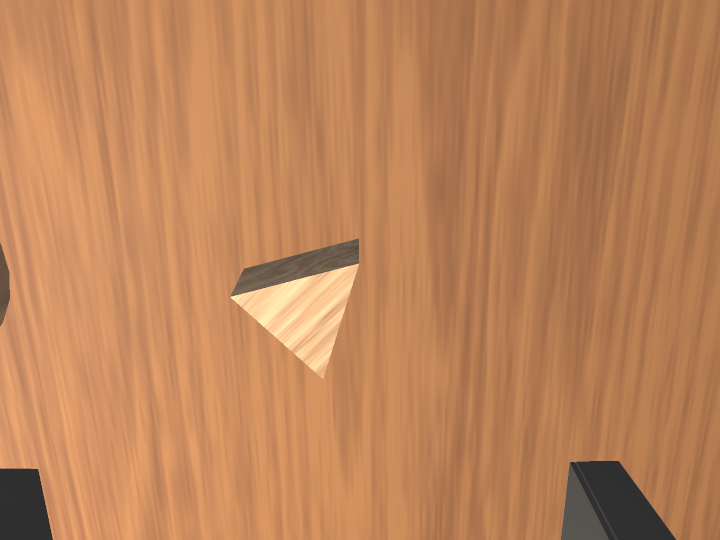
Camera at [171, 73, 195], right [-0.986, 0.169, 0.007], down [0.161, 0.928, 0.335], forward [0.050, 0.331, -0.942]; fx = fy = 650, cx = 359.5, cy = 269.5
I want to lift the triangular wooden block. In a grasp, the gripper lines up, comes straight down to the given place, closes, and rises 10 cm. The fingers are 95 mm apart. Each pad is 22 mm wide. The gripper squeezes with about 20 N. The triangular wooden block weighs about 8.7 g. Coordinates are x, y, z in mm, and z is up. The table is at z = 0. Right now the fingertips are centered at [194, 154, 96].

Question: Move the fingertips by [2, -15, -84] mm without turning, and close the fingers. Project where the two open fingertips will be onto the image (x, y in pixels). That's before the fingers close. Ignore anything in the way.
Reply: [151, 284] and [468, 281]

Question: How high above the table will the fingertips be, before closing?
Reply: 12 mm

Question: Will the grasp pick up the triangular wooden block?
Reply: Yes.
